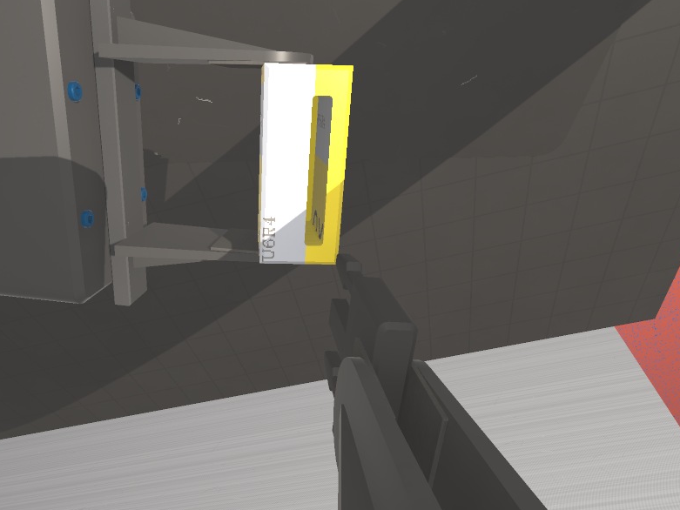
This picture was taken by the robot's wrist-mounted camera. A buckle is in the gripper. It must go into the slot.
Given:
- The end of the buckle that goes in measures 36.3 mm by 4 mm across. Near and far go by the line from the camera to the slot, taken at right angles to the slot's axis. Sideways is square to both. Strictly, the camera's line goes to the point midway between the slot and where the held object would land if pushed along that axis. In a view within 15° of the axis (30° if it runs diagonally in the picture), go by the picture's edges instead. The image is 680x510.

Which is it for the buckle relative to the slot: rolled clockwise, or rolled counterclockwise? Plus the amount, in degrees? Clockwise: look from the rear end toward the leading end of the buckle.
clockwise, 3°
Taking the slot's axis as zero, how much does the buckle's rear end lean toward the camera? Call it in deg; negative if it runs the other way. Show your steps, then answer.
Leading end at [337, 310]
20 mm back along its center line: [350, 344]
If it were straight, that would be at [350, 344]
The difference has a component of 0.0 px away from the camera
At about 3.7 px/mm, that's 0.0 / 3.7 = 0.0 mm
Its rear end leans asin(0.0 / 20) = 0° that way
Final answer: 0
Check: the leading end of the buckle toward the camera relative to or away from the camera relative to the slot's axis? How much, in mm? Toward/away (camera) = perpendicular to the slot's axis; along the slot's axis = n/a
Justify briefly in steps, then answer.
Leading end at [337, 310], slot at [317, 174]
Gap along the axis ≈ 0.2 mm
Pushed straight in, it lands at [336, 309]
Its miss has a component of 128.9 px away from the camera
Scale that way ≈ 3.6 px/mm
Offset = 128.9 / 3.6 = 35.8 mm
Final answer: away, 35.8 mm
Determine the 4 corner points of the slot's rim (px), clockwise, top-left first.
[312, 95], [333, 95], [322, 246], [304, 245]
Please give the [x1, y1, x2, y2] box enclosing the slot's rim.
[304, 95, 333, 246]
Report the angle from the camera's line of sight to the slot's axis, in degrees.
12°
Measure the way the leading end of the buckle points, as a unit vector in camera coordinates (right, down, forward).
[-0.03, -0.35, 0.94]
